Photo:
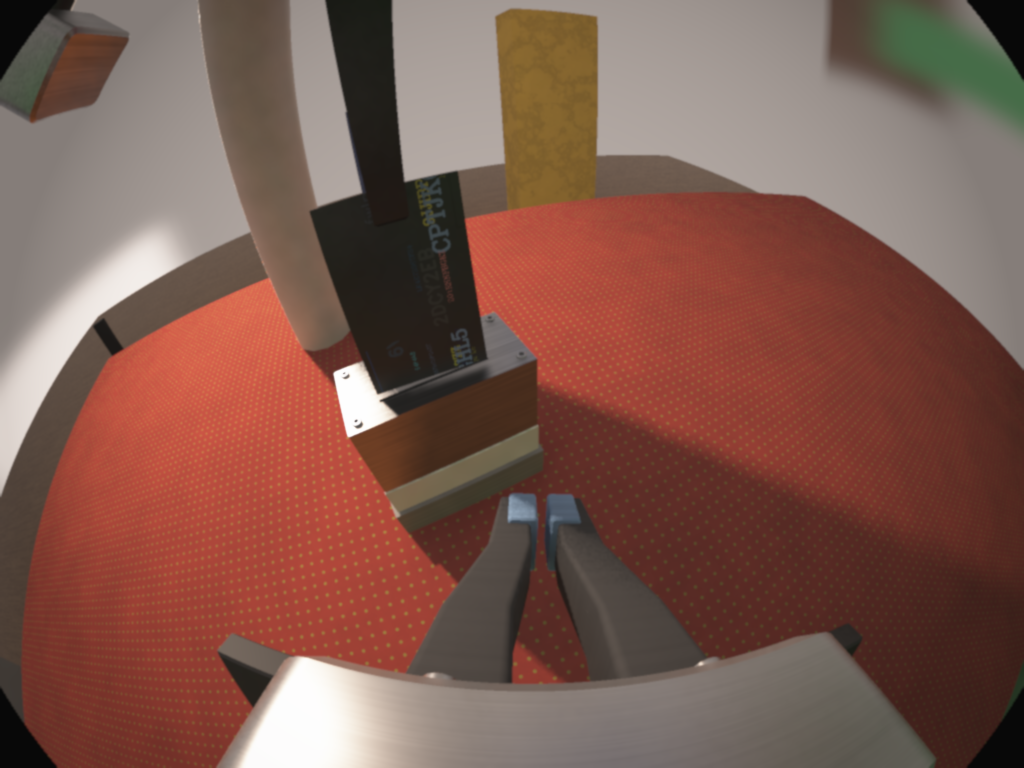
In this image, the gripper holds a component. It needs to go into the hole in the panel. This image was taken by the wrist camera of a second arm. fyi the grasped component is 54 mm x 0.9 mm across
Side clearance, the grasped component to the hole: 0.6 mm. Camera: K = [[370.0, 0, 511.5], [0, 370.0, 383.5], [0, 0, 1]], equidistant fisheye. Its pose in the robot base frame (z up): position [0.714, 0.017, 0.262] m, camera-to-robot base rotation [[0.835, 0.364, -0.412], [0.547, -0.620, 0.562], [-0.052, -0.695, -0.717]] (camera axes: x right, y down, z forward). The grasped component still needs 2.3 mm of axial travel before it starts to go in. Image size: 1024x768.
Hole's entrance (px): [434, 379]
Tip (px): [432, 375]
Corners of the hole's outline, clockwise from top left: [379, 399], [486, 356], [488, 359], [380, 402]
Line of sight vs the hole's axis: 47°
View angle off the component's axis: 52°
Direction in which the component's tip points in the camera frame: [0.09, 0.74, 0.66]
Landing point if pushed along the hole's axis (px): [433, 379]
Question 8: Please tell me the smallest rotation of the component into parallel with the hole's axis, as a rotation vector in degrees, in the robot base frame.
[2, 4, 0]
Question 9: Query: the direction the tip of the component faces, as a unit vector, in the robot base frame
[0.07, -0.04, -1.00]
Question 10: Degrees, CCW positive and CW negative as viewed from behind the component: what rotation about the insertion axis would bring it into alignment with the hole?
5°
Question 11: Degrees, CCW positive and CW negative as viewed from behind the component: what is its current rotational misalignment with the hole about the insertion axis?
-5°
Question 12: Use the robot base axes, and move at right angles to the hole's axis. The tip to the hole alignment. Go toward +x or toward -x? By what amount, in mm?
+x, 0.2 mm
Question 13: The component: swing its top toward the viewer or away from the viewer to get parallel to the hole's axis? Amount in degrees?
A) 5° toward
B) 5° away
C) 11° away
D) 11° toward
A
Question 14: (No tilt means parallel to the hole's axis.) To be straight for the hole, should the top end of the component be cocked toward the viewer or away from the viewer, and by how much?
Toward the viewer, 5°
